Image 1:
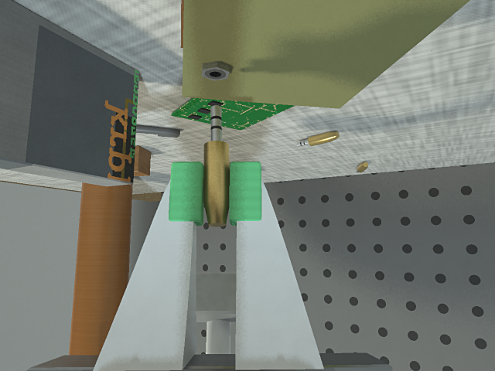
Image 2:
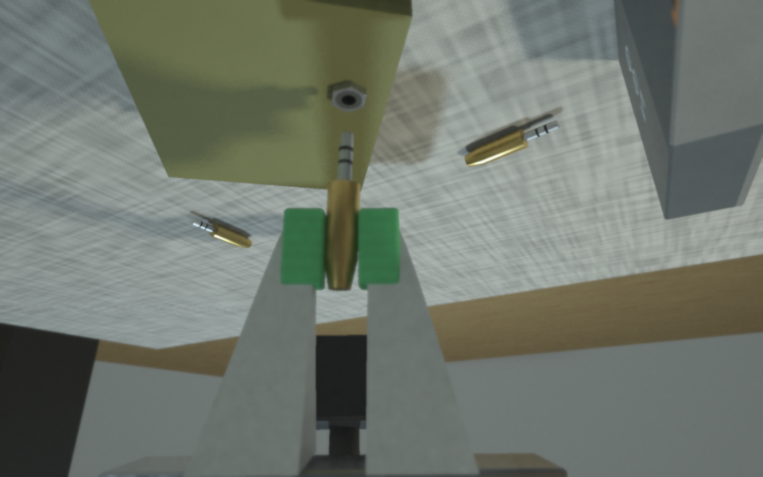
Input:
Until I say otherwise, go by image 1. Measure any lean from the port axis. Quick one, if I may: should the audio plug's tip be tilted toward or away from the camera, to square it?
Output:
Toward

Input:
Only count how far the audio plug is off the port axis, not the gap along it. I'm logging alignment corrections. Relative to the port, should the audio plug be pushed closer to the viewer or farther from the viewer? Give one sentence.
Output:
It should be pushed closer to the viewer.

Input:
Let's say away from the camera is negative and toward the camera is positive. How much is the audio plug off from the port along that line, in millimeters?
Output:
-1 mm

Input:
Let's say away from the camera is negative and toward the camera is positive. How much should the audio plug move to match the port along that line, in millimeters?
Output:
+1 mm
